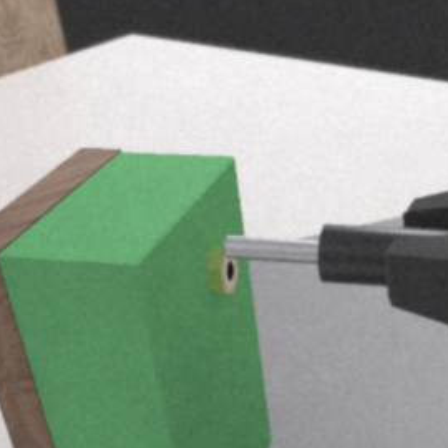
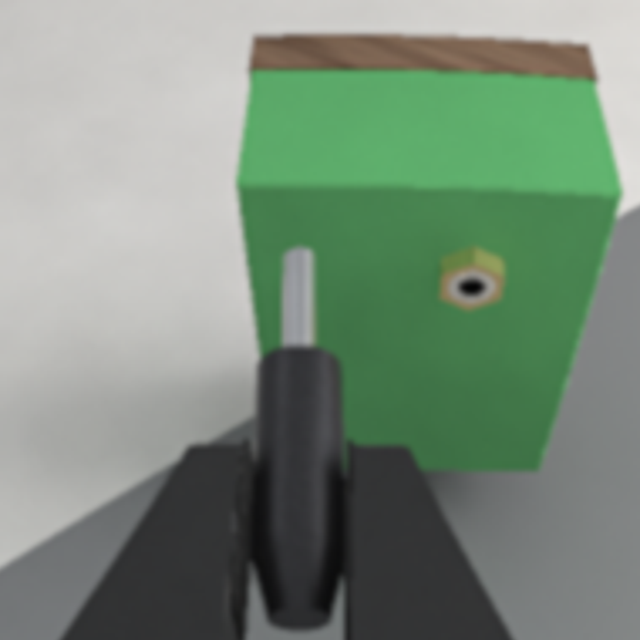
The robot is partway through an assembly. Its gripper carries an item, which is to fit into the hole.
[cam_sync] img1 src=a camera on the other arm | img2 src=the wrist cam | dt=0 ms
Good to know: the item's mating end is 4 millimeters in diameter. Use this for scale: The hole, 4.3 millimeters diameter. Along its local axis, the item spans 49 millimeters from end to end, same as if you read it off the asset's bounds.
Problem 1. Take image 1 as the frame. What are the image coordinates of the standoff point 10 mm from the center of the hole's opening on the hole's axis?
(275, 273)
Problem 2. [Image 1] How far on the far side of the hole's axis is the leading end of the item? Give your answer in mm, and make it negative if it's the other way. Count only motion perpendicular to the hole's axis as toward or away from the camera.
-29
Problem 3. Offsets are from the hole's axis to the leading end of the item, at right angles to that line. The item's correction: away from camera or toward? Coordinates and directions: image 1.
Away from the camera.
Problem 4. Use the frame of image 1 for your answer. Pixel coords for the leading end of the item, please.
(225, 247)
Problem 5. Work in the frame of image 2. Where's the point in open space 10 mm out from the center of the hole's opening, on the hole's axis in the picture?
(475, 340)
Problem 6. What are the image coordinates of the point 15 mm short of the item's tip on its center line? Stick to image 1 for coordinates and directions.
(307, 252)
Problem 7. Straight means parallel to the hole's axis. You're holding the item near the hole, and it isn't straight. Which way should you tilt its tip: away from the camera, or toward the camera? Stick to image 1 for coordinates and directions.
away
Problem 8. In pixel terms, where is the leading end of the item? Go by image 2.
(300, 255)
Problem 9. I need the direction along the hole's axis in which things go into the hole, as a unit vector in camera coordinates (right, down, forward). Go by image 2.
[0.02, -0.90, 0.44]
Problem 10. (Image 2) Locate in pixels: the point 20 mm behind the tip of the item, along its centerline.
(299, 384)
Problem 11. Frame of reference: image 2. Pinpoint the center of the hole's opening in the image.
(471, 287)
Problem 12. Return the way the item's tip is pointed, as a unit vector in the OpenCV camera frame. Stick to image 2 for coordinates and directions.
[-0.02, -0.91, 0.42]
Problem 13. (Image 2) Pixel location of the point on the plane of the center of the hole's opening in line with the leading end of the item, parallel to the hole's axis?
(303, 202)
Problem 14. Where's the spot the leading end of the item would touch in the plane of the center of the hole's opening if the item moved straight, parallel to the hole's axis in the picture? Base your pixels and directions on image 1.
(173, 244)
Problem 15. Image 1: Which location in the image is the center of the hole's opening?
(230, 271)
